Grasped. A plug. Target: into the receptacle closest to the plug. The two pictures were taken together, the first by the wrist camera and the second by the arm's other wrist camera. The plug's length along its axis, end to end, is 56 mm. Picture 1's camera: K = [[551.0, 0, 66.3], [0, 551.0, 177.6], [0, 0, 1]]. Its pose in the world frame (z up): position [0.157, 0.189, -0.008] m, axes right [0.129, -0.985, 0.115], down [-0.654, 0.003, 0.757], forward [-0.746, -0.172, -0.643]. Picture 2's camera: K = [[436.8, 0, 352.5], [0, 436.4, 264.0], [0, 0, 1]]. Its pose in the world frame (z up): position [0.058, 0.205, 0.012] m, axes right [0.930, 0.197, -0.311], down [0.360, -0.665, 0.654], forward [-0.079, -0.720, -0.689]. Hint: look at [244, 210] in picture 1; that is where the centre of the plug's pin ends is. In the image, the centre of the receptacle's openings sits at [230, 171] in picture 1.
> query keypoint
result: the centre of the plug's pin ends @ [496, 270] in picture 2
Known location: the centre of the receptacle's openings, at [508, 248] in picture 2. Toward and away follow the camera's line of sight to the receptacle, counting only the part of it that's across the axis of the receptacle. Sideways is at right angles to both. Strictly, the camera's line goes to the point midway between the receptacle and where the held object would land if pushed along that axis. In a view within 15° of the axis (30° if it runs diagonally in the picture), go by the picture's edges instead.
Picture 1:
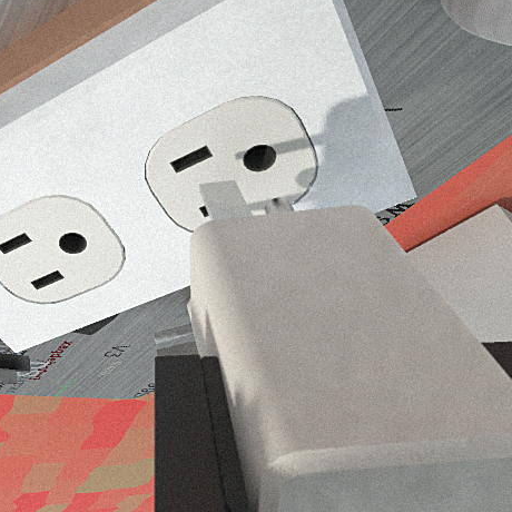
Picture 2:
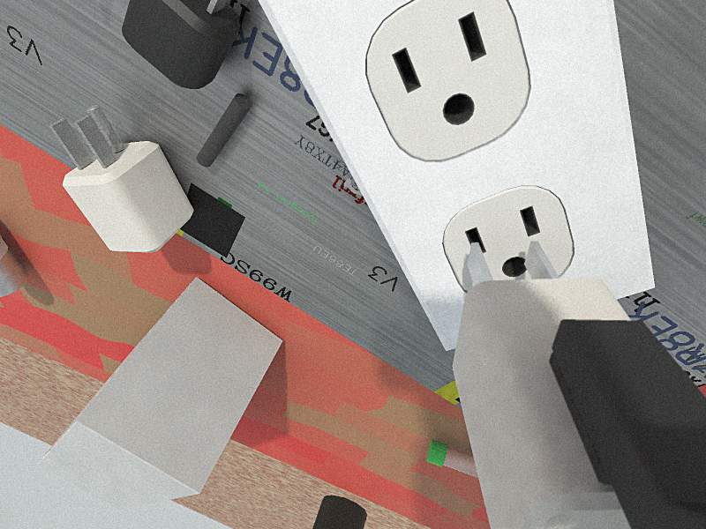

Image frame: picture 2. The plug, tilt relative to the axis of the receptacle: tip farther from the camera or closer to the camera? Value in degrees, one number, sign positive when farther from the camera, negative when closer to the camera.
-5
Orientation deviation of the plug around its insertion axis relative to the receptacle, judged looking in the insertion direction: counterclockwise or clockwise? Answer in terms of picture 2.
clockwise
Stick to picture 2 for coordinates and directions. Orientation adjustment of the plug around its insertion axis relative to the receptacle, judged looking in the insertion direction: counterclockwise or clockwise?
counterclockwise
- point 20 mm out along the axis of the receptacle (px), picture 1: [253, 240]
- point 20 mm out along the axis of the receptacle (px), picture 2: [533, 303]
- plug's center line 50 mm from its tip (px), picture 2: [596, 501]
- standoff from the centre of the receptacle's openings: 0.7 cm
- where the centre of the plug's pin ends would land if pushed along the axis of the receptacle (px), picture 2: [490, 253]
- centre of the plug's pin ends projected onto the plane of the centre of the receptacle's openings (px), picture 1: [236, 188]
